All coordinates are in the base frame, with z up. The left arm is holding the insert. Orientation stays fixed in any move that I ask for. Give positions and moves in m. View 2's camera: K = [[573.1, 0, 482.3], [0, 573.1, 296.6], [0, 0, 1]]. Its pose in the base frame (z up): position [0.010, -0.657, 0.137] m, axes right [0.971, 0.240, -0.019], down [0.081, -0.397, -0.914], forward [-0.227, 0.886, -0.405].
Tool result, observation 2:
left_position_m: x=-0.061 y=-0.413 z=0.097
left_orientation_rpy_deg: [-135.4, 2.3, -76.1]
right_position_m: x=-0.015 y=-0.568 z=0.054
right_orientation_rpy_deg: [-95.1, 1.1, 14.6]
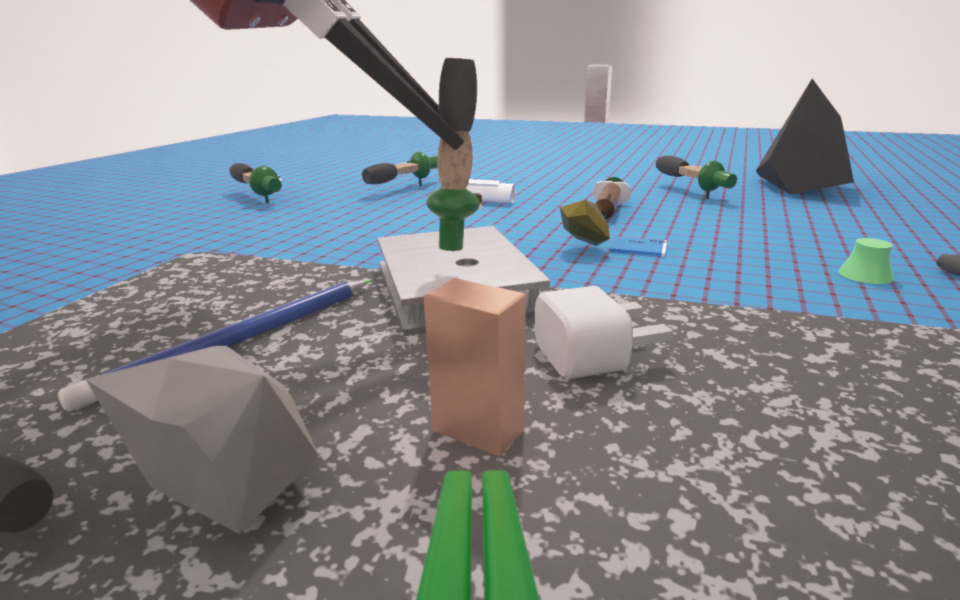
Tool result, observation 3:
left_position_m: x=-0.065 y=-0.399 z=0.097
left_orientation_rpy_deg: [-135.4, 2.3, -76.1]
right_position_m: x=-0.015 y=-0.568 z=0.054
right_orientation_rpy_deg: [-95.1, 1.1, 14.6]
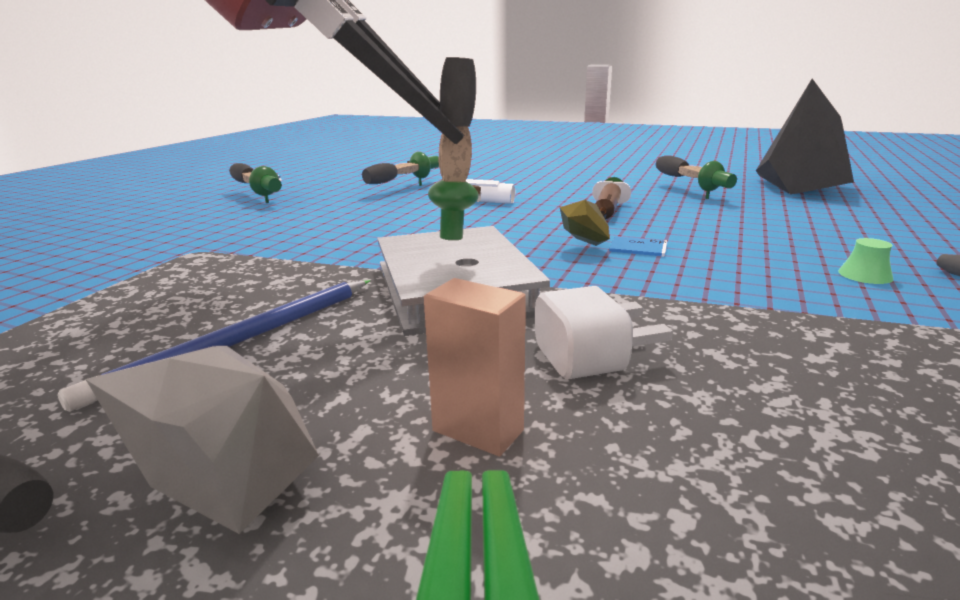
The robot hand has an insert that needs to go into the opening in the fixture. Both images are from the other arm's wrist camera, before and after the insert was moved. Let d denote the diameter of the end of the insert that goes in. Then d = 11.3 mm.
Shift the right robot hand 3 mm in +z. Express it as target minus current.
x=0.000 y=0.000 z=0.003
